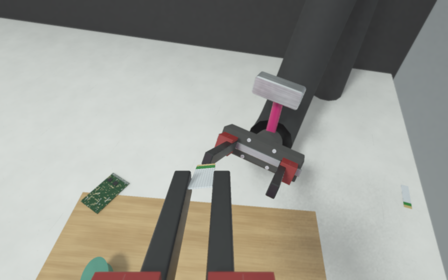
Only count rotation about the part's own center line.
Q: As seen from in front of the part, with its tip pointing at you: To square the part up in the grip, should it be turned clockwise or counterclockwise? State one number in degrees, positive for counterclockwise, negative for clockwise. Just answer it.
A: 5
